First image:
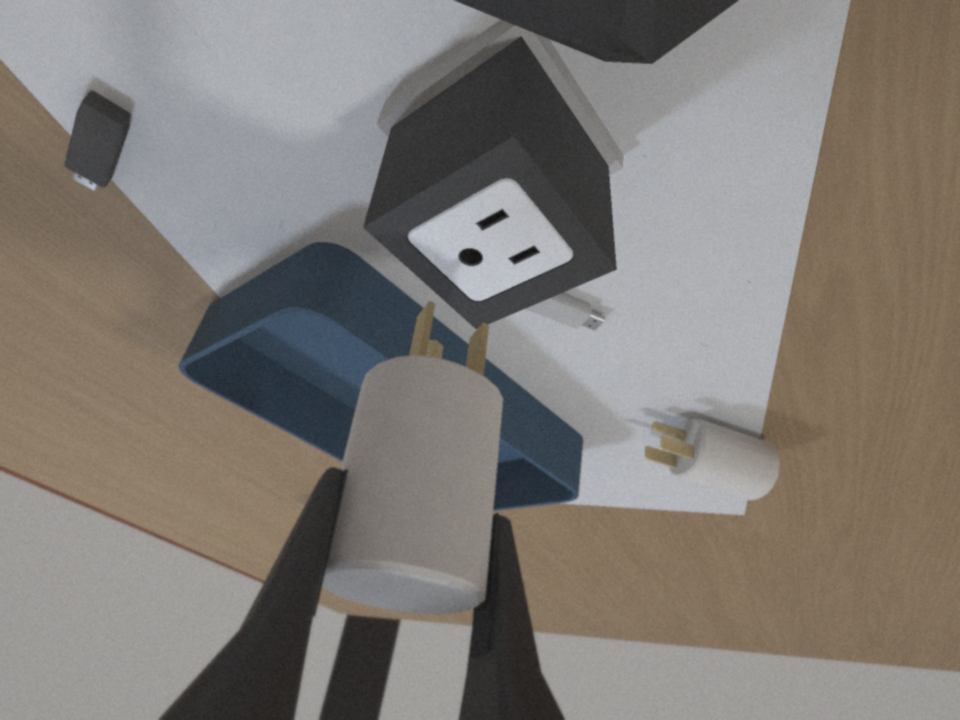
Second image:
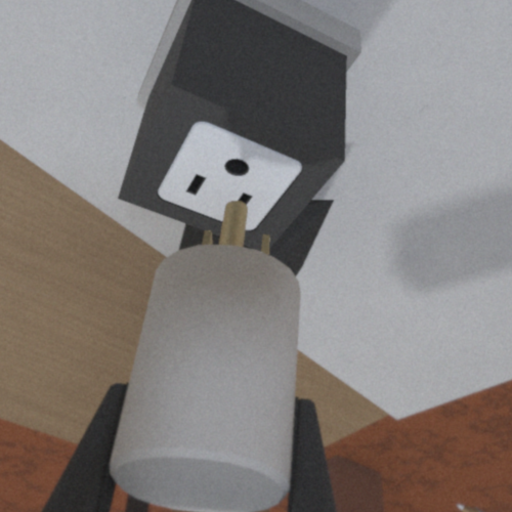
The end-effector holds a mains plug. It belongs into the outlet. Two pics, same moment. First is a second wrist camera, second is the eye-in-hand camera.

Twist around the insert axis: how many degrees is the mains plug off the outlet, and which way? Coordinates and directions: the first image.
25°, counterclockwise
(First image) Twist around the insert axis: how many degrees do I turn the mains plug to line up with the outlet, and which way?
25°, clockwise
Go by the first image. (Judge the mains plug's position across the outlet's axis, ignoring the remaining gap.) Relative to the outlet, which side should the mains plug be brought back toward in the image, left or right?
Right
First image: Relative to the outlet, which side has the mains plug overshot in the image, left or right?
Left
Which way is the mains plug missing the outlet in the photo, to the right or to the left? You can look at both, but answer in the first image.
It's missing it to the left.
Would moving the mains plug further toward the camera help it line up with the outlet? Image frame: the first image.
Yes
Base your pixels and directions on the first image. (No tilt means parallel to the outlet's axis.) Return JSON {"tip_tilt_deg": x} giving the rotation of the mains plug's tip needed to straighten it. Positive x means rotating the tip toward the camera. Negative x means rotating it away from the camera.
{"tip_tilt_deg": -2}
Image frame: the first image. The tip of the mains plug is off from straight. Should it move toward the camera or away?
away
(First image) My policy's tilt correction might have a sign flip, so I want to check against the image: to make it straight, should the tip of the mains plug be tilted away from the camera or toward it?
The tip should be tilted away from the camera.
